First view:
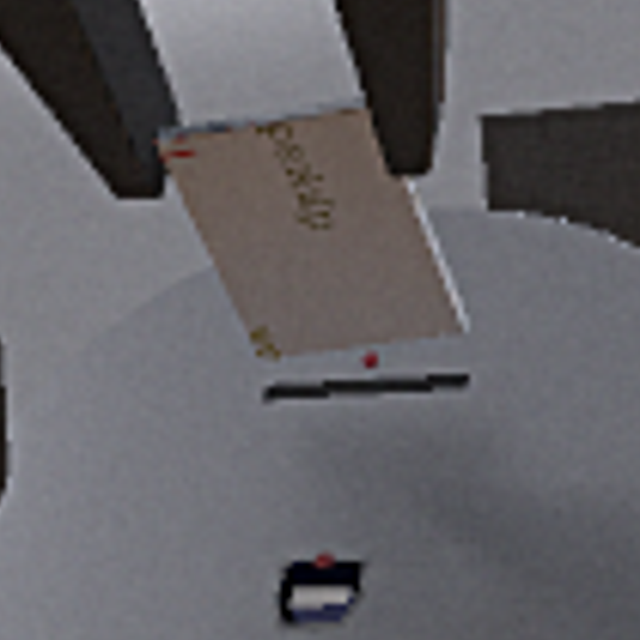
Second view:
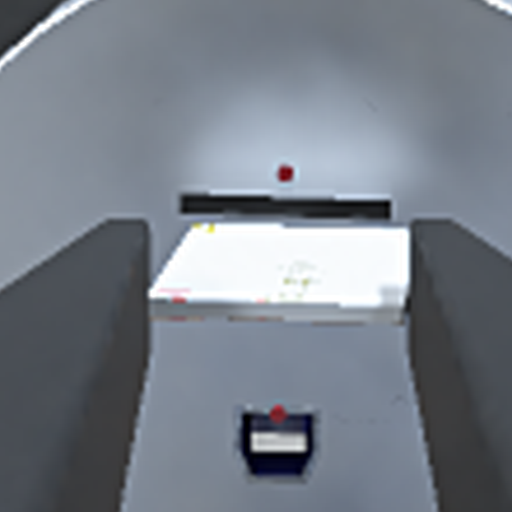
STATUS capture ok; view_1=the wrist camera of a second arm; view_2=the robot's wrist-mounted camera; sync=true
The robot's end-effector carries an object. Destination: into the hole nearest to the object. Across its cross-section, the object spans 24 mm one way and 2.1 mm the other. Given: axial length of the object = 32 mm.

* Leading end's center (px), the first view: (363, 341)
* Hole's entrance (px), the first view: (364, 387)
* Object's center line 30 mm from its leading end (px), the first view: (271, 132)
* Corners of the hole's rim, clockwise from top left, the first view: (266, 385), (469, 373), (466, 389), (261, 400)
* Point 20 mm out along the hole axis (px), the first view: (316, 263)
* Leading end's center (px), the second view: (303, 236)
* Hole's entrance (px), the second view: (284, 207)
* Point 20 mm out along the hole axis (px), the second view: (278, 255)
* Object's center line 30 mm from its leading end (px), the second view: (277, 305)
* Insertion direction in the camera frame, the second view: [0.03, -0.24, 0.97]
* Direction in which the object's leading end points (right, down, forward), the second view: [0.09, -0.19, 0.98]
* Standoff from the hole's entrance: 8.5 mm
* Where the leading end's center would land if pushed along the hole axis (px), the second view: (304, 216)
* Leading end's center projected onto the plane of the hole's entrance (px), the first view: (382, 392)
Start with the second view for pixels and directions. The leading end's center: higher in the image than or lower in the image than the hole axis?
Lower
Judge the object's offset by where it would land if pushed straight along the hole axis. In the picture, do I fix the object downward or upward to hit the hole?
Fix it upward in the picture.
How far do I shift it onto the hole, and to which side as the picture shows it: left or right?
2.3 mm to the left
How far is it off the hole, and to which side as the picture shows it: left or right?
2.3 mm to the right
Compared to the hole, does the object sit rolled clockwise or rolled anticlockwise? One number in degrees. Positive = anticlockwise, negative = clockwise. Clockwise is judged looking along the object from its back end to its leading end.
2
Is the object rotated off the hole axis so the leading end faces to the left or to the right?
Right
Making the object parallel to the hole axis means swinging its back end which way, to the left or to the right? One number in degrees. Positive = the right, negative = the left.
4
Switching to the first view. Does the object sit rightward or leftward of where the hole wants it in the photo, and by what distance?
Rightward, 1.7 mm
